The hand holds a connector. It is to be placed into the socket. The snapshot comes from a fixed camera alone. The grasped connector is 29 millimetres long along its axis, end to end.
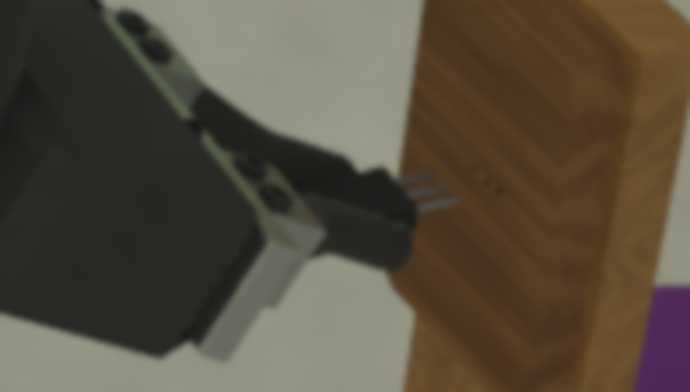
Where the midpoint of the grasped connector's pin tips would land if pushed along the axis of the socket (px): (478, 172)

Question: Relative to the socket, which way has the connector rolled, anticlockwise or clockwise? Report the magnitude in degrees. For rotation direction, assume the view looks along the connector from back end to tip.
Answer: Can't tell exactly from this view: somewhere between 11 degrees clockwise and 20 degrees anticlockwise. I'd look again from closer, or from another side.
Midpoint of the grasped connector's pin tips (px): (445, 185)
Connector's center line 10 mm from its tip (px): (389, 200)

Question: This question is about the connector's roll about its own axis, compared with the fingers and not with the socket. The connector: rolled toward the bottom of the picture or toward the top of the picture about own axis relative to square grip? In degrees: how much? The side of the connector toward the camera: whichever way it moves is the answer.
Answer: Unclear from this view: probably between 5 degrees up and 26 degrees down. A closer look or another angle would help.

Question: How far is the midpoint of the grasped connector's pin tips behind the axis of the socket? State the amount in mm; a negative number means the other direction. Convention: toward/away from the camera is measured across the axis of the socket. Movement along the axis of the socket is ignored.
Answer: 1.3
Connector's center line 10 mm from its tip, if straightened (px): (393, 204)
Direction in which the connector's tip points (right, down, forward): [0.86, -0.22, 0.46]

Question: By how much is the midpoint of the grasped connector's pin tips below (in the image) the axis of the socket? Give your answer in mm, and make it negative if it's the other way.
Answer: -1.5

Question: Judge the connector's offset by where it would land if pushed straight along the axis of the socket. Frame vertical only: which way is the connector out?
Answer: Toward the top
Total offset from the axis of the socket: 2.0 mm
